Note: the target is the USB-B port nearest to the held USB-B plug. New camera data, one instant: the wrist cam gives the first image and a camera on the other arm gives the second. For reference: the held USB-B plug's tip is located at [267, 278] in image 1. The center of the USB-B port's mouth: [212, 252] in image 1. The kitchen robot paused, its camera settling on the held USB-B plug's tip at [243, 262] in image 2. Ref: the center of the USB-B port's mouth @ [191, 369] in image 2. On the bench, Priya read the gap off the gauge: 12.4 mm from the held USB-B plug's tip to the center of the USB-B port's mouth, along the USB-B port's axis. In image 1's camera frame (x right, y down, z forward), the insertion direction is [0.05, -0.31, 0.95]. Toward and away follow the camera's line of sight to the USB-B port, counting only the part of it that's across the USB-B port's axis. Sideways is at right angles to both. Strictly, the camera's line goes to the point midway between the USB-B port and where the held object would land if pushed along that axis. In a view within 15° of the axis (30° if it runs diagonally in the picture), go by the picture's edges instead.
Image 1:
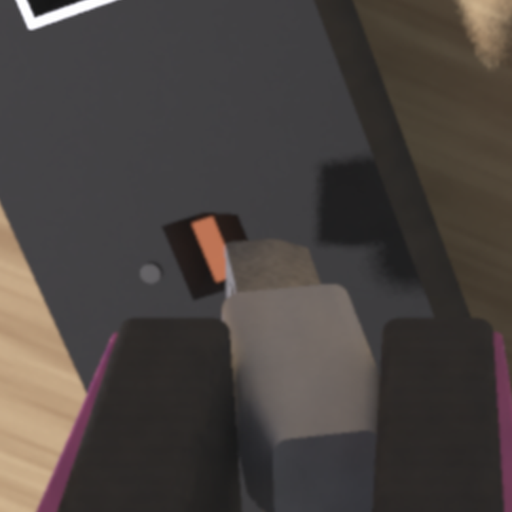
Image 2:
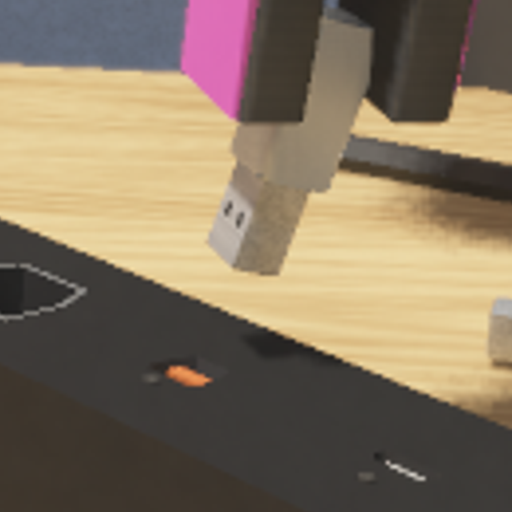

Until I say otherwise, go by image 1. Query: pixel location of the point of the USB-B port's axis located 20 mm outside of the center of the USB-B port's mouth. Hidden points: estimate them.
[169, 334]
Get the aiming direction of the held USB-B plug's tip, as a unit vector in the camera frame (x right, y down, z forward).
[-0.22, -0.39, 0.89]
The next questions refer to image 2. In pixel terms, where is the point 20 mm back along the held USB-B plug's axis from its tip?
[300, 112]
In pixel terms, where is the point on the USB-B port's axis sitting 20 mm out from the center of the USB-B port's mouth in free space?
[200, 212]
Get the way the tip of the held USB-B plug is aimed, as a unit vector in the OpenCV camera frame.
[-0.33, 0.93, 0.17]
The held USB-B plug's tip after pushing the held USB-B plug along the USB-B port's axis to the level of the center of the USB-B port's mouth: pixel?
[238, 357]
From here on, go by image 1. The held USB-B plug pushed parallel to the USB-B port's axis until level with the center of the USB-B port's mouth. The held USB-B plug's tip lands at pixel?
[286, 231]
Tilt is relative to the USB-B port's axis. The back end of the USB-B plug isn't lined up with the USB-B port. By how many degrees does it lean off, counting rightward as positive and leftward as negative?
+17°
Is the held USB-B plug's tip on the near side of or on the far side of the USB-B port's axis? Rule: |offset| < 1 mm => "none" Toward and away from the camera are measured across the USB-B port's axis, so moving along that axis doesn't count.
near side
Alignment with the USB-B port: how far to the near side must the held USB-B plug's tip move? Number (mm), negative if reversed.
-5
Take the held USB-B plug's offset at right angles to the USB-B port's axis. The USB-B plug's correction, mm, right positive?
-6 mm
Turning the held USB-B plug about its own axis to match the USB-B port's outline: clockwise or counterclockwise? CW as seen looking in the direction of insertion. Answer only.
counterclockwise
